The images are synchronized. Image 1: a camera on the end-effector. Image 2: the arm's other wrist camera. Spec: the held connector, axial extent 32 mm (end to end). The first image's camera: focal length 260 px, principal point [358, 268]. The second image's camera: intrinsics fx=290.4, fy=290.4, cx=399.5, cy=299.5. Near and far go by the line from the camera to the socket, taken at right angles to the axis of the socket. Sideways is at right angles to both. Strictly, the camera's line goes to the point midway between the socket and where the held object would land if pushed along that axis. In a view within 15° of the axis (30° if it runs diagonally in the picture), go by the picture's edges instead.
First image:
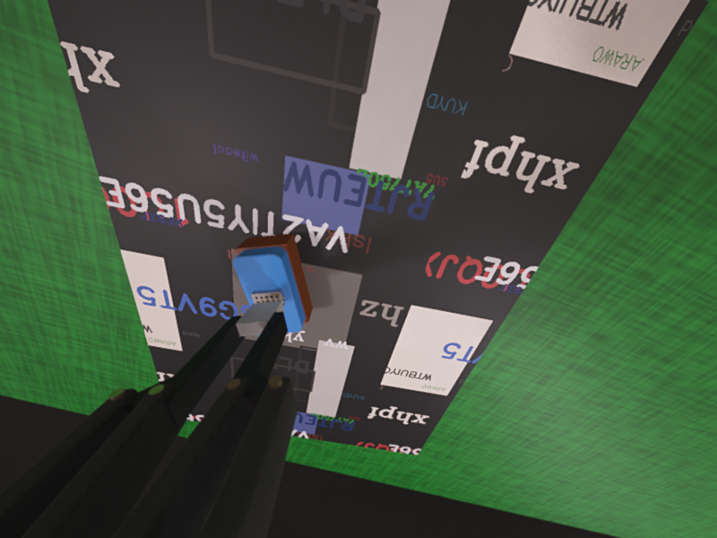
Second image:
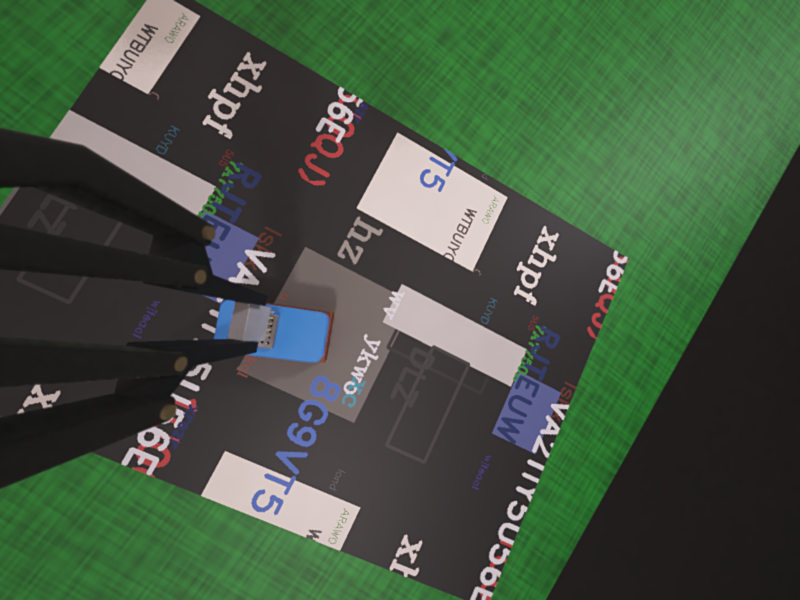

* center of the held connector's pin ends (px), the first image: [273, 301]
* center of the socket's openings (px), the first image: [267, 299]
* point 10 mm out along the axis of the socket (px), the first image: [261, 309]
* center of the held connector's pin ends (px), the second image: [268, 323]
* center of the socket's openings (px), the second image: [267, 331]
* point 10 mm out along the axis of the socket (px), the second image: [261, 332]
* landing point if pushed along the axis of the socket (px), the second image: [269, 323]
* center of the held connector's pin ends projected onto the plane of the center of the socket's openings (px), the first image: [274, 299]

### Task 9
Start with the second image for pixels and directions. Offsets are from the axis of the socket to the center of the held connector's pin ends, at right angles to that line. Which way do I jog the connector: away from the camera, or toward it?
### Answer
away

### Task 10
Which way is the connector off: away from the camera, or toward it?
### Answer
toward

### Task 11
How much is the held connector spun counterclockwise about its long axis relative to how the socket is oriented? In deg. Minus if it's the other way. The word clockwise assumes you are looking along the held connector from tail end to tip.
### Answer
0

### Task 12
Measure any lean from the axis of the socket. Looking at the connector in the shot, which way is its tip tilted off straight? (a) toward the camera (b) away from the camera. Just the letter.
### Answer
a

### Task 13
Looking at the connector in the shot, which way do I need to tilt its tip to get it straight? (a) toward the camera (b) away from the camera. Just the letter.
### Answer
b

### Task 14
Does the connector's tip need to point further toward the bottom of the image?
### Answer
No

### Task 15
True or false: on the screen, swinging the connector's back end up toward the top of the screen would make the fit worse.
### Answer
True
